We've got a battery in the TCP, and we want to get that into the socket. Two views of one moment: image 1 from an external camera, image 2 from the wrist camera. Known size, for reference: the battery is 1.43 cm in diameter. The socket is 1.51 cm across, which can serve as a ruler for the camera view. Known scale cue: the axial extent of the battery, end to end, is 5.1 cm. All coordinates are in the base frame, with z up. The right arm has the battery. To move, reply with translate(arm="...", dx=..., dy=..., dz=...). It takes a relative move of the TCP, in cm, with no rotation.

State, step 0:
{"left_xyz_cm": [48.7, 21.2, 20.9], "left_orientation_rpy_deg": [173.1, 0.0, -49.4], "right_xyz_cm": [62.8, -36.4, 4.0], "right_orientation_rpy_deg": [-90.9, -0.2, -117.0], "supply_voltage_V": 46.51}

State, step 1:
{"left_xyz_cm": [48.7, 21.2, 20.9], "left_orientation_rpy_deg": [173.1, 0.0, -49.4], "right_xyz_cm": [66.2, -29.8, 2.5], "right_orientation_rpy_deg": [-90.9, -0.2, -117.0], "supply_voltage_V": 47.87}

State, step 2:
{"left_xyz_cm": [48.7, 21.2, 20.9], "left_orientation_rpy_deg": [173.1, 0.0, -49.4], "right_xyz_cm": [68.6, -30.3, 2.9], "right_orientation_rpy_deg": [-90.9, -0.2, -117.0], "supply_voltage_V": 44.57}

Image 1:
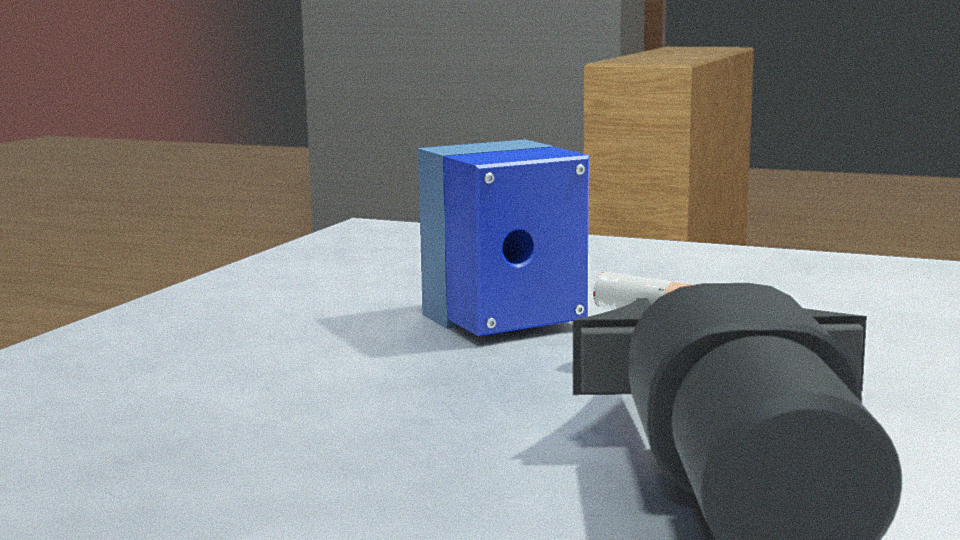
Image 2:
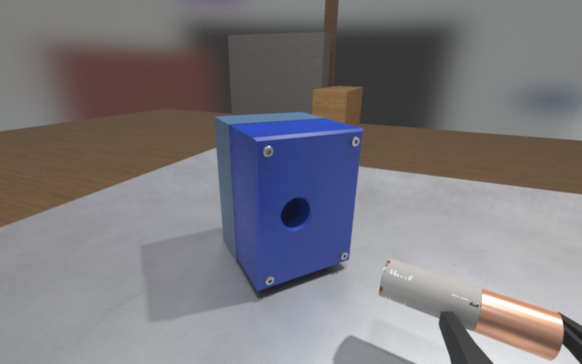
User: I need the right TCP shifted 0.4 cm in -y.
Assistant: translate(arm="right", dx=0.0, dy=-0.4, dz=0.0)
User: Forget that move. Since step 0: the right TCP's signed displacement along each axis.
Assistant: [5.8, 6.1, -1.1]
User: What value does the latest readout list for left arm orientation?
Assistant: [173.1, 0.0, -49.4]
